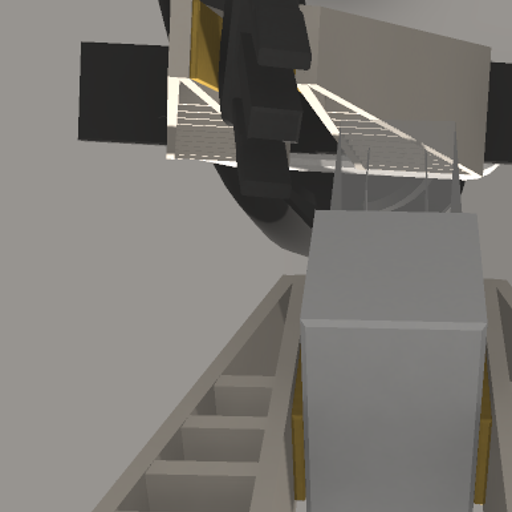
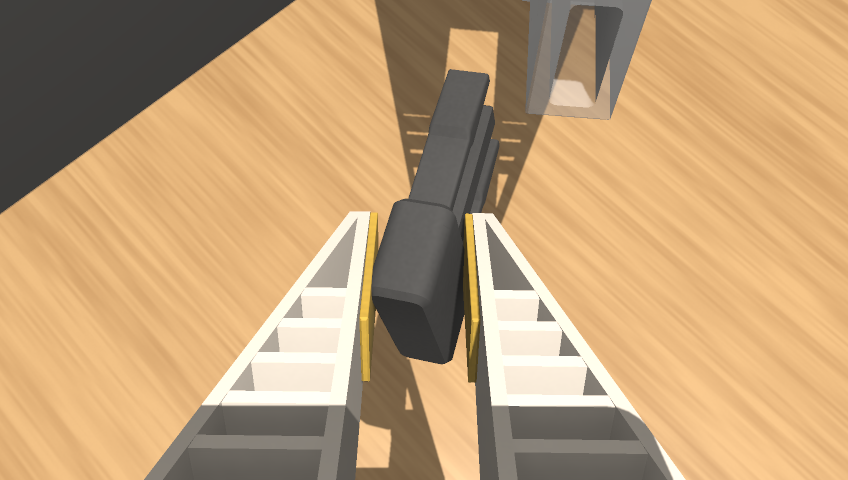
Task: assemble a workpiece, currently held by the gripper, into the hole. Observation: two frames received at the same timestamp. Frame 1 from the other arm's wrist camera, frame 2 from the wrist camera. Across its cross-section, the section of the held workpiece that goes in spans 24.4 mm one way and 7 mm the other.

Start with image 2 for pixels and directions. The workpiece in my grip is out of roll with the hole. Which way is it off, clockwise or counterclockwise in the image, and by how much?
Counterclockwise, by 10°.
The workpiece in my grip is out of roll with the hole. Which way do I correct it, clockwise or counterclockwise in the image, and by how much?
Clockwise, by 10°.
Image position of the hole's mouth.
[583, 60]
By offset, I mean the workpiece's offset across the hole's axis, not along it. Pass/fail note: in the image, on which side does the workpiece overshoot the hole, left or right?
Left
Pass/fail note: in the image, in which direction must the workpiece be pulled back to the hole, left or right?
Right
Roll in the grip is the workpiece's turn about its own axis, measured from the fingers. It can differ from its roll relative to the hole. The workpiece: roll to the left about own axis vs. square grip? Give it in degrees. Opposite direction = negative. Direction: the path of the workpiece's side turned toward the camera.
10
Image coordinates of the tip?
[475, 110]
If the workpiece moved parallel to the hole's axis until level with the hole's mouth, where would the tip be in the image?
[475, 103]
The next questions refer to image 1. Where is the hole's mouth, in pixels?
[395, 225]
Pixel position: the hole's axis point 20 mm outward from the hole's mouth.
[397, 161]
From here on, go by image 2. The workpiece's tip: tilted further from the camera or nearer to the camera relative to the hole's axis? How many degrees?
nearer, 1 degree
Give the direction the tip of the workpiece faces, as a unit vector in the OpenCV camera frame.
[0.26, -0.87, 0.41]
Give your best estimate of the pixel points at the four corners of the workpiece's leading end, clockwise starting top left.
[448, 68], [488, 73], [499, 147], [463, 142]
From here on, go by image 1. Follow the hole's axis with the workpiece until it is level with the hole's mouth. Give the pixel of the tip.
[274, 131]
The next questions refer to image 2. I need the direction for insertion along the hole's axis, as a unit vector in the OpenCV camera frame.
[0.09, -0.89, 0.45]
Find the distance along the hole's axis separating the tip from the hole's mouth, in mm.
1.5 mm
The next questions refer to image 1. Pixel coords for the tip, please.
[275, 126]
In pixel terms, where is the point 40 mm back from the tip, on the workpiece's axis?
[255, 15]
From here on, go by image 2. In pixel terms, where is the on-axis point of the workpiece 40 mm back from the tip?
[415, 316]
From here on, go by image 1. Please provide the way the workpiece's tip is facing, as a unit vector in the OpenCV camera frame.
[0.16, 0.59, -0.79]
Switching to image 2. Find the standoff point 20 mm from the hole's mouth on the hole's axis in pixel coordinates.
[582, 164]
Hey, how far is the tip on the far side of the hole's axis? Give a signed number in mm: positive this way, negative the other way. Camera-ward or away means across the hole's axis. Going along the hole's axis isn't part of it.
12.6
